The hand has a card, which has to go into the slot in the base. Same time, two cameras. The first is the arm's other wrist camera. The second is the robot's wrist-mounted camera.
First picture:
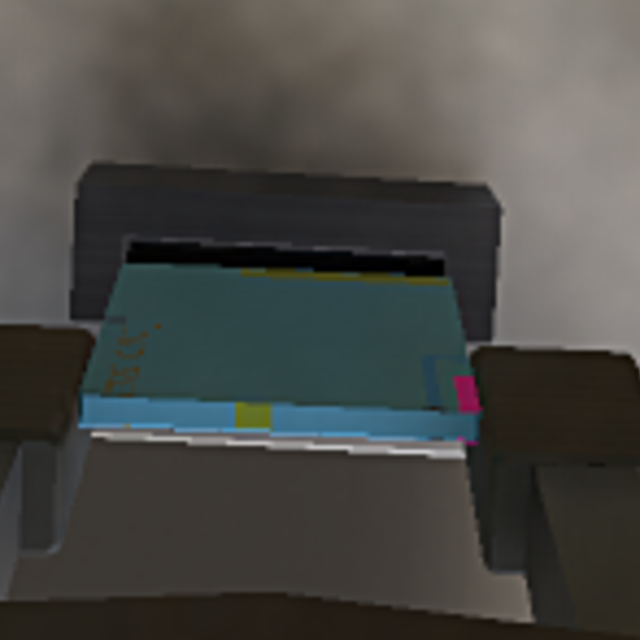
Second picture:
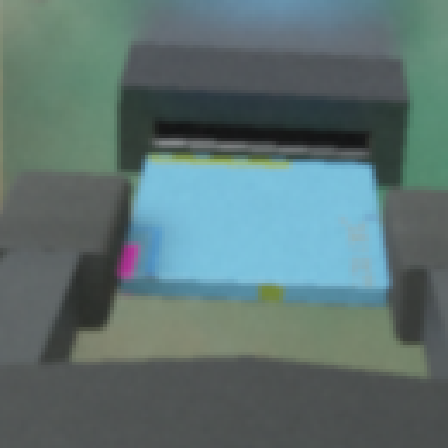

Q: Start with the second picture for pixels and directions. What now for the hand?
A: Tilt the card's back end 5° away from the camera, pivoting on its leading end. Then guide it straight in.
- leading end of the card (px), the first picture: [286, 283]
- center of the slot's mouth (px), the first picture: [285, 264]
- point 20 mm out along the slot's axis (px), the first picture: [283, 311]
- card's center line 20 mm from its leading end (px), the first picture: [282, 361]
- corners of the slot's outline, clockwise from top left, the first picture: [127, 239], [444, 257], [442, 288], [126, 271]
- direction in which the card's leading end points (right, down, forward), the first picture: [-0.02, -0.21, 0.98]
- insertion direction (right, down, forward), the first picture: [-0.03, -0.12, 0.99]
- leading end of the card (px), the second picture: [259, 168]
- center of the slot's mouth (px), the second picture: [261, 137]
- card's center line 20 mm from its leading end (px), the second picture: [256, 239]
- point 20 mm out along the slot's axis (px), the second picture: [257, 216]
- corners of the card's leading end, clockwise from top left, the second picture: [148, 154], [370, 164], [369, 182], [147, 172]
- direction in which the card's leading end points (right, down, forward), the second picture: [-0.01, -0.28, 0.96]
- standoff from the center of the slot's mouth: 8.4 mm
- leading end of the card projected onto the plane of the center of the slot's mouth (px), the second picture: [261, 137]
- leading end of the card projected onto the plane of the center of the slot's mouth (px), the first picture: [287, 264]
